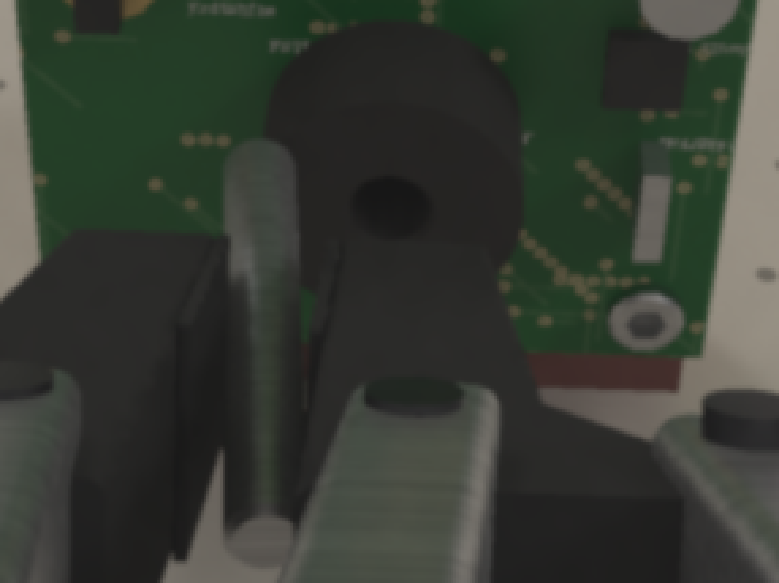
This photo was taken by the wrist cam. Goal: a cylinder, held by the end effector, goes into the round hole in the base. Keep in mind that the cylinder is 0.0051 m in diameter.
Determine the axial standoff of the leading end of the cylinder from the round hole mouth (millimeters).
0.4 mm
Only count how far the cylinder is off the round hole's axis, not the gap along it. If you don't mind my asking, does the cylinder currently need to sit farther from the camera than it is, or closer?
farther
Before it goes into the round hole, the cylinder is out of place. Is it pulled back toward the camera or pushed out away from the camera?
Pulled back
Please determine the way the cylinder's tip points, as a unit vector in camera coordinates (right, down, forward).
[-0.10, -0.55, 0.83]
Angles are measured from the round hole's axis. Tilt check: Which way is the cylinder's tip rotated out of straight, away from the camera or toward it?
The tip is rotated 4° away from the camera.
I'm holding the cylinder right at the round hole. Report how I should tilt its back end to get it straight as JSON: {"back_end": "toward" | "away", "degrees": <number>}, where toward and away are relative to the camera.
{"back_end": "away", "degrees": 4}
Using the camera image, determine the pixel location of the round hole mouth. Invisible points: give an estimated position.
(389, 212)
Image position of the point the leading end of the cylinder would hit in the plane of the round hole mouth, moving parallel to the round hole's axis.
(259, 162)
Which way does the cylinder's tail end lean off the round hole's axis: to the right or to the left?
Right
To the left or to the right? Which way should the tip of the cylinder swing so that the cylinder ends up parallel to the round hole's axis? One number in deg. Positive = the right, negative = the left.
5
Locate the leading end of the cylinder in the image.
(259, 165)
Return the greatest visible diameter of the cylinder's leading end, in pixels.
55 px
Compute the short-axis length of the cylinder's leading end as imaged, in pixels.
46 px
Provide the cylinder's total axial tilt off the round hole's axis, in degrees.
7 deg
